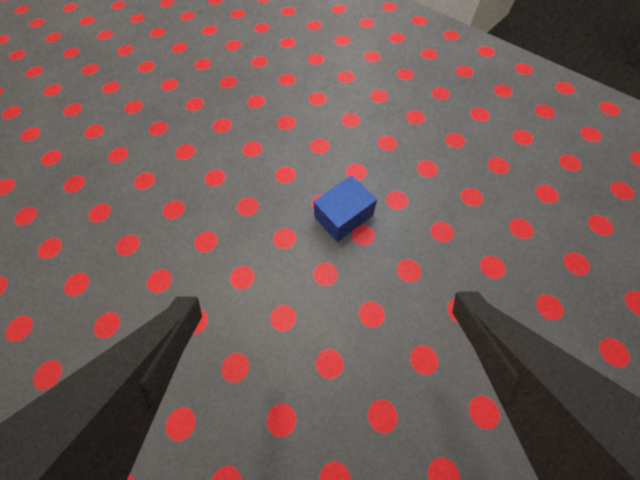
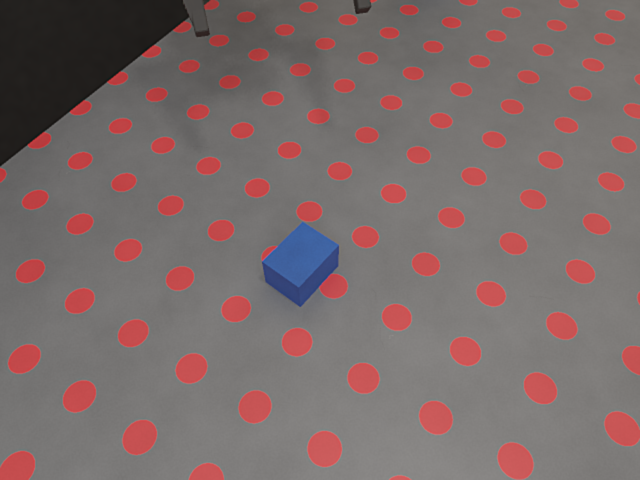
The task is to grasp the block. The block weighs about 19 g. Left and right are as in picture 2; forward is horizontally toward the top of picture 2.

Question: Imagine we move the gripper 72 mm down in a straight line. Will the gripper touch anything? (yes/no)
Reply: no
